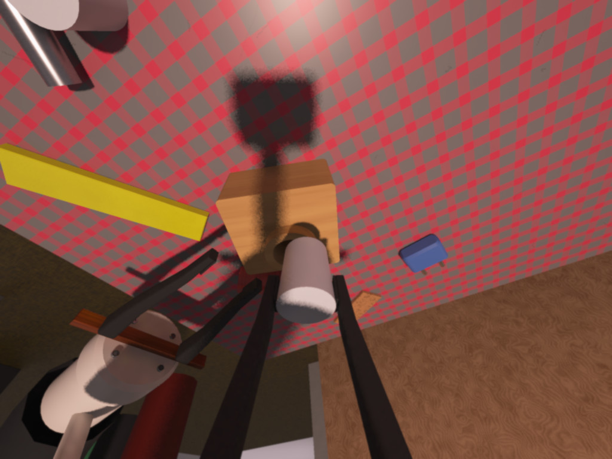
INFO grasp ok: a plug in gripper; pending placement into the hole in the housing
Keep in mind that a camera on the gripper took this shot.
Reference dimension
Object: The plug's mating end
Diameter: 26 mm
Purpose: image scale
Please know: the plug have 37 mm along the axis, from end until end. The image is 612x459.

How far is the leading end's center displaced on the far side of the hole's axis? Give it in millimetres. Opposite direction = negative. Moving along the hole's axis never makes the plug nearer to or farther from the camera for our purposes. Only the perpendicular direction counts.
-17
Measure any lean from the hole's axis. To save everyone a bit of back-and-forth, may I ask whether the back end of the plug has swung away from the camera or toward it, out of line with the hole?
Toward
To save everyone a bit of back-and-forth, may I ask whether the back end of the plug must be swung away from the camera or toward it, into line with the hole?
Away
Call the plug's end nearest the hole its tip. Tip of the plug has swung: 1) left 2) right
2
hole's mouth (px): [291, 253]
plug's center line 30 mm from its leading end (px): [306, 294]
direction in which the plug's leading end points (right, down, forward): [0.00, -0.58, 0.81]
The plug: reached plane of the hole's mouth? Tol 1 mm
no
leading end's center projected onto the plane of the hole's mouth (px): [304, 234]
